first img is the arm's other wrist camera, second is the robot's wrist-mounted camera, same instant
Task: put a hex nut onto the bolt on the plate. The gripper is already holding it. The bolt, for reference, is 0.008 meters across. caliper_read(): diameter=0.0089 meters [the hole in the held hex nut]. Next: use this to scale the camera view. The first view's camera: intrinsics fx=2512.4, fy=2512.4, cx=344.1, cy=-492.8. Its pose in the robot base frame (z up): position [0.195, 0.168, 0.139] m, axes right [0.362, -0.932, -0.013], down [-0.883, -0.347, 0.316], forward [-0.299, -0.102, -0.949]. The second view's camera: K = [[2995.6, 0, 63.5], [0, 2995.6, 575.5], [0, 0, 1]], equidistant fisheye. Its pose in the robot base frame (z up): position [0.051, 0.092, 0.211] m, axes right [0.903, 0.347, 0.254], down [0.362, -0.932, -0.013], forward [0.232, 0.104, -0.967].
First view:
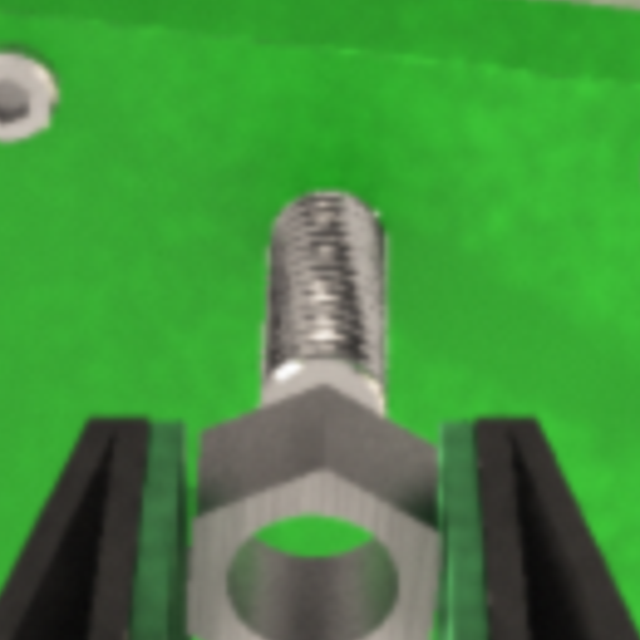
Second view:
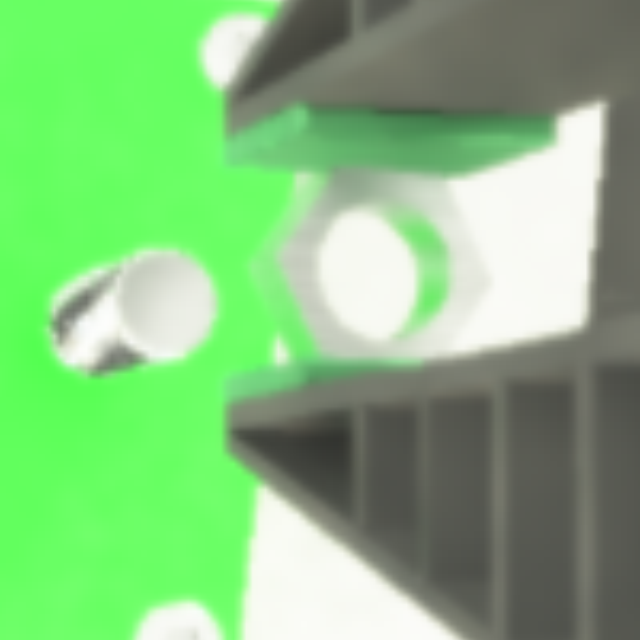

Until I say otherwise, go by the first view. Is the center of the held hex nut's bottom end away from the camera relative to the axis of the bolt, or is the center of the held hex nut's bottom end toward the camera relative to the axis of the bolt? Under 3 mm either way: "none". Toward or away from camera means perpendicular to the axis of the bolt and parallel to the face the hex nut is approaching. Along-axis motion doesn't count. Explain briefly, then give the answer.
The first view: leading end at [314, 490], bolt at [322, 413]
The second view: leading end at [352, 280], bolt at [165, 302]
Let g be the gap along the axis, d the offset away from the first view's camera, and s the offset to the right in the first view
s ≈ -0.3 mm
In the first view it looks 3.9 mm out along the axis: 0.62 g + 0.78 d = 3.9
In the second view it looks 12.1 mm out along the axis: 0.3 g - 0.88 d - 0.35 s = 12.1
Solving: g = 16.4 mm, d = -8.0 mm
So: toward
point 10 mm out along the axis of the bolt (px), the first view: [318, 528]
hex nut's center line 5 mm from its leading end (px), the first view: [313, 558]
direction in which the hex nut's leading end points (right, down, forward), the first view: [0.00, -0.34, 0.94]
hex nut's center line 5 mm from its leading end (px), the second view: [377, 272]
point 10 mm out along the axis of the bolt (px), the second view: [208, 287]
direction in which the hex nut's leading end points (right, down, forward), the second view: [-0.23, 0.00, 0.97]
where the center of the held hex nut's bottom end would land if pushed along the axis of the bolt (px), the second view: [272, 304]
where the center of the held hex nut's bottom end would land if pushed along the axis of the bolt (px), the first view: [321, 303]
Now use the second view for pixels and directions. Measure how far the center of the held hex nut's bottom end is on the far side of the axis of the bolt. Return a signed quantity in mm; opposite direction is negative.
7.5
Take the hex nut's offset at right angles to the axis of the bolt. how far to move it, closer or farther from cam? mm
closer, 7.5 mm
